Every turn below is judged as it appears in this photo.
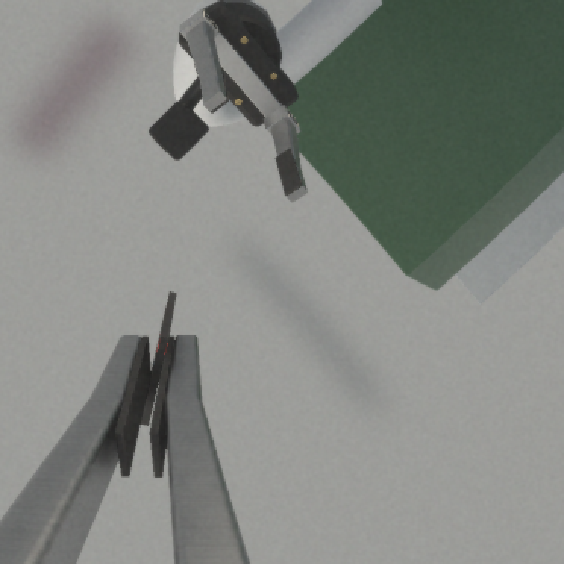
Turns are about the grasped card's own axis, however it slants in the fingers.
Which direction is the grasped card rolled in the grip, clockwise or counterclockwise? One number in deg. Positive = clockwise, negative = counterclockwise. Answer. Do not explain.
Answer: 15
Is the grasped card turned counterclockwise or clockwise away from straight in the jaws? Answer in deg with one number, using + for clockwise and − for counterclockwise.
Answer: 15
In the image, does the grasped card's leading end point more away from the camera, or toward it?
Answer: away
